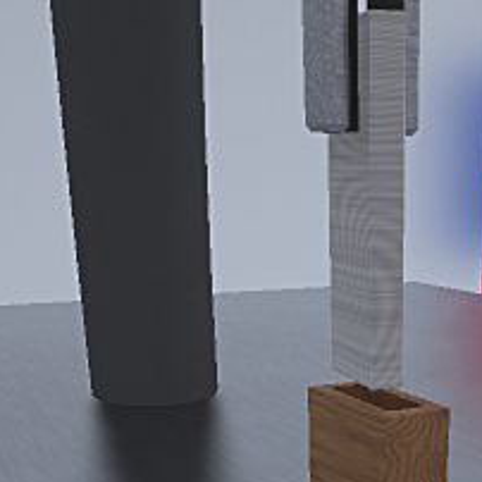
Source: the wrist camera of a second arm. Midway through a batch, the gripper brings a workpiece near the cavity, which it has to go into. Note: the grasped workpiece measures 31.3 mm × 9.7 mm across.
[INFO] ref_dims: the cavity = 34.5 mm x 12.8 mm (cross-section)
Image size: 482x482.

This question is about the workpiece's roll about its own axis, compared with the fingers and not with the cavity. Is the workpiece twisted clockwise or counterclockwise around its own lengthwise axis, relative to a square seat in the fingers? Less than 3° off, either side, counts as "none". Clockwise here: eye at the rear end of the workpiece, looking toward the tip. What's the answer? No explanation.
Clockwise
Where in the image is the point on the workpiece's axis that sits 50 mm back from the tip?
(364, 187)
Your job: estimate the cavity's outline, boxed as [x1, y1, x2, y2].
[328, 383, 427, 411]
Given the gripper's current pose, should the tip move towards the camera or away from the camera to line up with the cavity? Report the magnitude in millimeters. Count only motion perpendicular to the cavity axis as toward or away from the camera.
Unclear from this view: probably between 2.0 mm towards and 12.0 mm away. I'd look again from closer, or from another side.
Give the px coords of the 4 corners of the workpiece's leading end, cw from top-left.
(332, 369), (360, 366), (401, 387), (371, 390)
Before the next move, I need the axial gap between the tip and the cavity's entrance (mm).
6.3 mm
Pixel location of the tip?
(365, 377)
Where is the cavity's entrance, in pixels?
(375, 396)
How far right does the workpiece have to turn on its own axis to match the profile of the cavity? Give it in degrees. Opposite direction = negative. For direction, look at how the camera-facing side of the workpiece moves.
9
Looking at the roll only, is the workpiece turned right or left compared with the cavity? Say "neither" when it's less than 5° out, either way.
Left
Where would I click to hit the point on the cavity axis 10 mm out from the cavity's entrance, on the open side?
(376, 362)
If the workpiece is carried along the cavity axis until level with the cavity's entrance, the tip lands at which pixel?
(365, 399)
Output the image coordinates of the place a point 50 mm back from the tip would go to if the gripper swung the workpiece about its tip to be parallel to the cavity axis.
(366, 187)
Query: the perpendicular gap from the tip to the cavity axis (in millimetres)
5.3 mm
